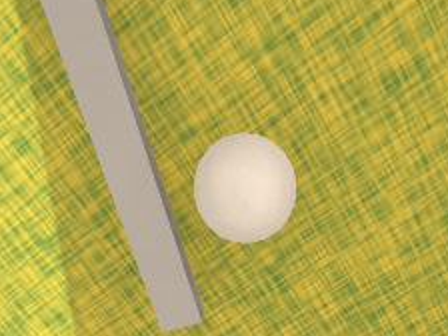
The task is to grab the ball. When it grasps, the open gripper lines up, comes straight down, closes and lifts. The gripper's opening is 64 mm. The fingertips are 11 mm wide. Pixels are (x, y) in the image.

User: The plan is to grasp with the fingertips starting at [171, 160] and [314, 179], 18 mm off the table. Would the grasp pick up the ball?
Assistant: Yes
